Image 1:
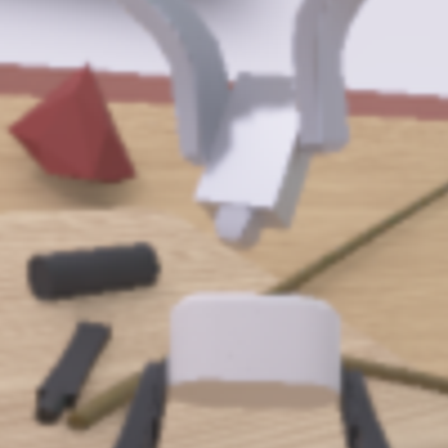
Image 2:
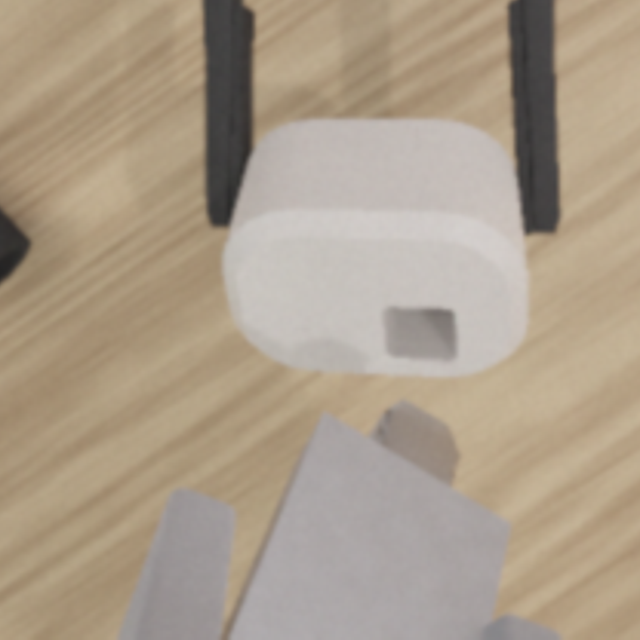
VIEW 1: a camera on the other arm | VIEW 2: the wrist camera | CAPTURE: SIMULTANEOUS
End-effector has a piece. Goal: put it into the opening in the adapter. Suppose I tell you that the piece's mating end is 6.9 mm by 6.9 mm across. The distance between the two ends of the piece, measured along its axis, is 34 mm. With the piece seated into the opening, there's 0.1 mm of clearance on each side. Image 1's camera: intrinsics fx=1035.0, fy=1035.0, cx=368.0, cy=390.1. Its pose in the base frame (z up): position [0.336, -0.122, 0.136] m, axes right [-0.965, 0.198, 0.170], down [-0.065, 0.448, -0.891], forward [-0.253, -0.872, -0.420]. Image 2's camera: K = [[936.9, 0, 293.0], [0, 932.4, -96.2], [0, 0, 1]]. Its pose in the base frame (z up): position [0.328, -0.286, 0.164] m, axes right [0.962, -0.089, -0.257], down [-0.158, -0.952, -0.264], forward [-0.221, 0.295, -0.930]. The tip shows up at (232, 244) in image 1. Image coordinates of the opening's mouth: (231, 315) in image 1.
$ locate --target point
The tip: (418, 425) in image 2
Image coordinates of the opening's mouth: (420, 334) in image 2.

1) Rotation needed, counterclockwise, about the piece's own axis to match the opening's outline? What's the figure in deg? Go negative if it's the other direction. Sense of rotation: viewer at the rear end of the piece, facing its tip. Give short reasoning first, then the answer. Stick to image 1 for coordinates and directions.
Across its tip, its midline runs from (221, 243) to (243, 246)
Matched to the opening, that would run from (220, 241) to (244, 248)
So it's rolled about 24° clockwise
So: 24
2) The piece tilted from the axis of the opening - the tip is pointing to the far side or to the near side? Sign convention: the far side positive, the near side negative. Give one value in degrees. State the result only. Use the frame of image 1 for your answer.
0
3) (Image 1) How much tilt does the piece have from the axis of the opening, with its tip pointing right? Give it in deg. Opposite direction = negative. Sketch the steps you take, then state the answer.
Tip at (232, 244)
30 mm back along its center line: (277, 106)
If it were straight, that would be at (238, 98)
The difference has a component of 40.1 px right
At about 5.23 px/mm, that's 40.1 / 5.23 = 7.7 mm
Its rear end leans asin(7.7 / 30) = 15° that way, so its tip points left
So: -15
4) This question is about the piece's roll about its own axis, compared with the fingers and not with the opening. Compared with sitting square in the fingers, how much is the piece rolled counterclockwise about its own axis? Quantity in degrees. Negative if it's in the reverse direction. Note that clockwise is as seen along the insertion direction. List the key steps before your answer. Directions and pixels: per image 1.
Across its tip, its midline runs from (221, 243) to (243, 246)
Square in the fingers, that would run from (221, 243) to (243, 246)
So it's rolled about 0°
So: 0
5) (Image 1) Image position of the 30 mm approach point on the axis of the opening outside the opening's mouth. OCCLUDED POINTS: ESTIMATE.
(236, 166)
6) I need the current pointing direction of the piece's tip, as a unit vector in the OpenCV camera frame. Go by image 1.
[-0.26, 0.93, -0.27]
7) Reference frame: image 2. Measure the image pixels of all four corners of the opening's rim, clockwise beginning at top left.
(381, 307), (455, 309), (458, 362), (386, 359)
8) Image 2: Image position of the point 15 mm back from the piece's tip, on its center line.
(361, 605)
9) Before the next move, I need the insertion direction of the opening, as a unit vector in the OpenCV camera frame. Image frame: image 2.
[0.14, -0.41, 0.90]
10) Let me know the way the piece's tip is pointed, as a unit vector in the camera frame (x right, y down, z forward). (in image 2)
[0.39, -0.41, 0.83]
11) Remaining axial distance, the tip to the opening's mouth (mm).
12.6 mm
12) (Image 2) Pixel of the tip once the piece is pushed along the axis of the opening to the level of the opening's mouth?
(420, 308)
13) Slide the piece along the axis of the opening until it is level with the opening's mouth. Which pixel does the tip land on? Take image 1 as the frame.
(230, 309)
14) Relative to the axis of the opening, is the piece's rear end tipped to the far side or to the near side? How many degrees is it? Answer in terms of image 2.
Far side, 1°
